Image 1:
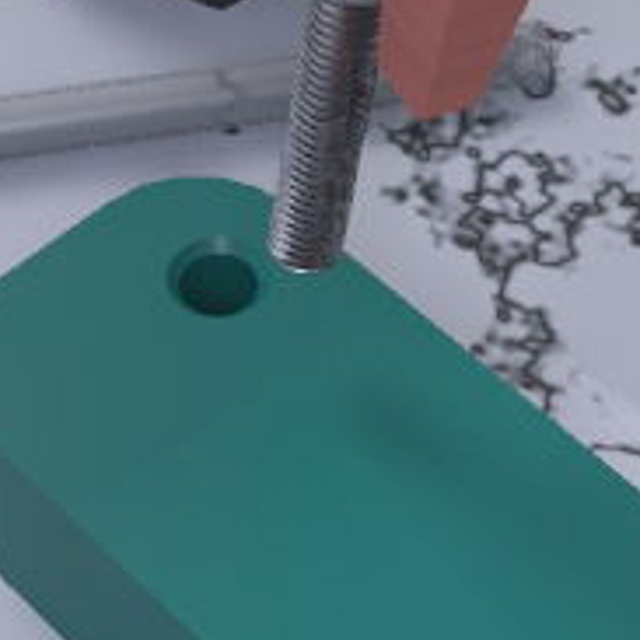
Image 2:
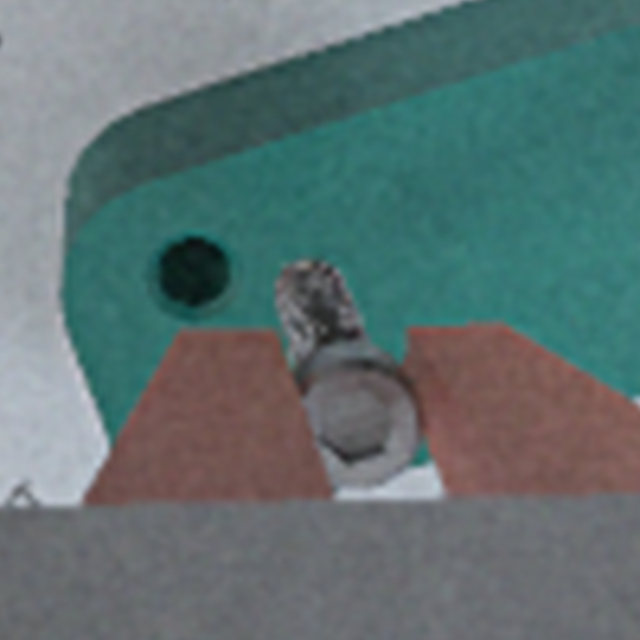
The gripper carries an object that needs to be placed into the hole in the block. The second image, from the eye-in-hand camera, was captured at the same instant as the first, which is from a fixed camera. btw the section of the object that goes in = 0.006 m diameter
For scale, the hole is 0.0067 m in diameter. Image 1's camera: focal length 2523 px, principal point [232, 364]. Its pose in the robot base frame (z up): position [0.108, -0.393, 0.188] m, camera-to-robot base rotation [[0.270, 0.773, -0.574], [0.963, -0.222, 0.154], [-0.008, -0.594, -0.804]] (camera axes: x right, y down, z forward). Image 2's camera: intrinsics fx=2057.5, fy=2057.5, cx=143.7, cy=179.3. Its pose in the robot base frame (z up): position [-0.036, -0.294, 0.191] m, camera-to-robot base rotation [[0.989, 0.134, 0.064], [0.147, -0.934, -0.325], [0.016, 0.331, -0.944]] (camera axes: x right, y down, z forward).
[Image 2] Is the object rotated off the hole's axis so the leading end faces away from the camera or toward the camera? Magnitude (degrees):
Away, 7°
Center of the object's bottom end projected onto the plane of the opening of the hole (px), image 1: [302, 341]
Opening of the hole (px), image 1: [218, 277]
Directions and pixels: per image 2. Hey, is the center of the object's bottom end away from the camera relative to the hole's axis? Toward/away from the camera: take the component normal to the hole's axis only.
No
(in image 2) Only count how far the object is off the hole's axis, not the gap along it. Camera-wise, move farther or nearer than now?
Farther
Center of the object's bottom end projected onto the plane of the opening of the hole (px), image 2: [297, 238]
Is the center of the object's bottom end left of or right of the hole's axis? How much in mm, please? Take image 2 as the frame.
Right, 9.5 mm
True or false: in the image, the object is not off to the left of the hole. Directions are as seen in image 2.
True
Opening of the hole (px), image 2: [194, 276]
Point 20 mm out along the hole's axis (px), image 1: [215, 115]
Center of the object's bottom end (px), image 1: [304, 248]
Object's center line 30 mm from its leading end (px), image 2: [349, 408]
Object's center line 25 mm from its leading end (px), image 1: [348, 10]
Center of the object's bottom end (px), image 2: [310, 291]
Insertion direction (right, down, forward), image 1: [0.01, 0.59, 0.80]
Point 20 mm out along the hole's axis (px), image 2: [204, 371]
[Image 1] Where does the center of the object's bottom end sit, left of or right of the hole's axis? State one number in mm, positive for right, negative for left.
+6.9
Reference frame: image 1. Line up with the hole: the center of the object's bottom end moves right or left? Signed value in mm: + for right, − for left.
-6.9
